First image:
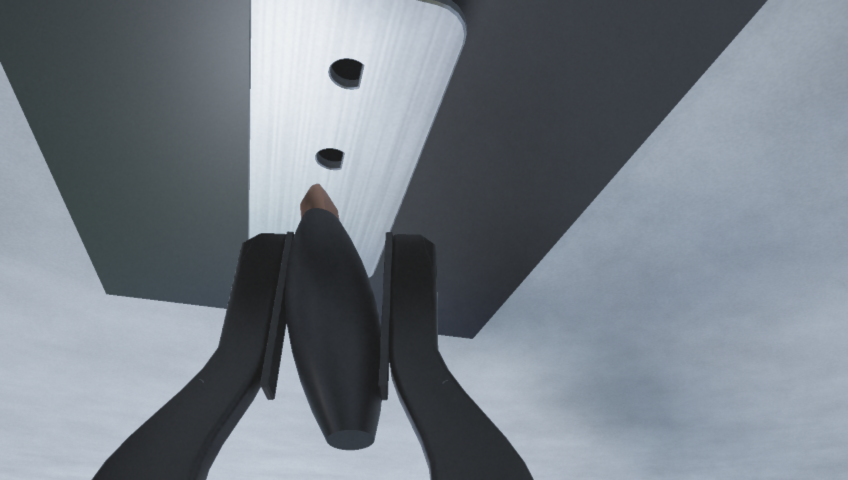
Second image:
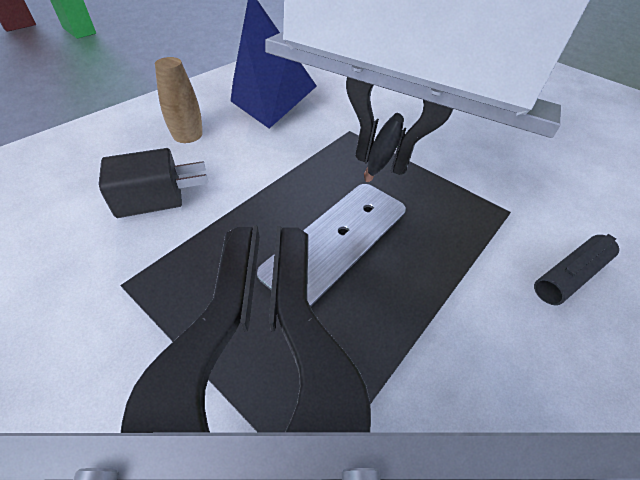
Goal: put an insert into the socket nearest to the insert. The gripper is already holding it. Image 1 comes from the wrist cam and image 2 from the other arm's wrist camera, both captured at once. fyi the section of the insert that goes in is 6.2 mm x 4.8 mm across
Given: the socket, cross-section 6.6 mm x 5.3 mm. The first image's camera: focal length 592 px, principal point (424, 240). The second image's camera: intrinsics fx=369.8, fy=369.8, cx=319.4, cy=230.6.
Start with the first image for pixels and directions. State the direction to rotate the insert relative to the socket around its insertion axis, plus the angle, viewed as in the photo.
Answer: clockwise, 34°
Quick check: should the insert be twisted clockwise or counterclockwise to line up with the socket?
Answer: clockwise
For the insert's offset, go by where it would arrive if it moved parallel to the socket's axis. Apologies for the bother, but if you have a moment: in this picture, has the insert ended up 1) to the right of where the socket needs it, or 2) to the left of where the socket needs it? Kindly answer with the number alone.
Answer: 2
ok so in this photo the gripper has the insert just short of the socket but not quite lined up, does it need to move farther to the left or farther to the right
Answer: farther to the right
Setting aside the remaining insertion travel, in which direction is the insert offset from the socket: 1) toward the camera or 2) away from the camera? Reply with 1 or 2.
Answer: 2
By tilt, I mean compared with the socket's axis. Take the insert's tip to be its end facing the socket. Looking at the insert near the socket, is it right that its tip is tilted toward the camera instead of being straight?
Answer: No
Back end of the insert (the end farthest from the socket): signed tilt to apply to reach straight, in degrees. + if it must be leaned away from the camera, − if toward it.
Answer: 8°
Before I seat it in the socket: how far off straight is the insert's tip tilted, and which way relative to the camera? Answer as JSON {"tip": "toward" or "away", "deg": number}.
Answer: {"tip": "away", "deg": 8}
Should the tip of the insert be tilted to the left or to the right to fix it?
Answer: The tip should be tilted to the right.
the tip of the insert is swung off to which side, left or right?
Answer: left
